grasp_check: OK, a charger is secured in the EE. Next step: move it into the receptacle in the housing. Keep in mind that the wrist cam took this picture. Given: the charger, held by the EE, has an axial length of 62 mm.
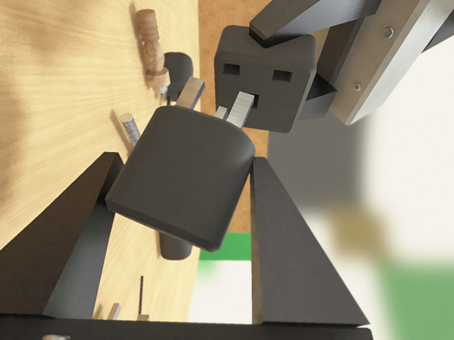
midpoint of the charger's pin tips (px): (223, 101)
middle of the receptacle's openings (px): (253, 89)
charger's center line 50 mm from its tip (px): (175, 202)
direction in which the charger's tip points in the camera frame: [0.36, -0.87, 0.32]
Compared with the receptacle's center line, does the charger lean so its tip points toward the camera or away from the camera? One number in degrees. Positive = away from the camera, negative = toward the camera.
-10
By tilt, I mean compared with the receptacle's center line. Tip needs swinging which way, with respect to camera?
Away from the camera.
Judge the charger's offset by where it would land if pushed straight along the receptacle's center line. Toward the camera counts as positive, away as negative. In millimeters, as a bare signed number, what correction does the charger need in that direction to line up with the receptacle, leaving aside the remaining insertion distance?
2.6
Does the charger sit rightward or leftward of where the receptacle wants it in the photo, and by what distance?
Leftward, 12.5 mm
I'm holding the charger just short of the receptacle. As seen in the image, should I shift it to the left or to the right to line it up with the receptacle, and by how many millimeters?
To the right, 12.5 mm
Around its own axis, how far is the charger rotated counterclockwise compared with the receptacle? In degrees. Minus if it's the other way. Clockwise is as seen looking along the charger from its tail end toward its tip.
0
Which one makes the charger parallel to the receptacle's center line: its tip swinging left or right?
left
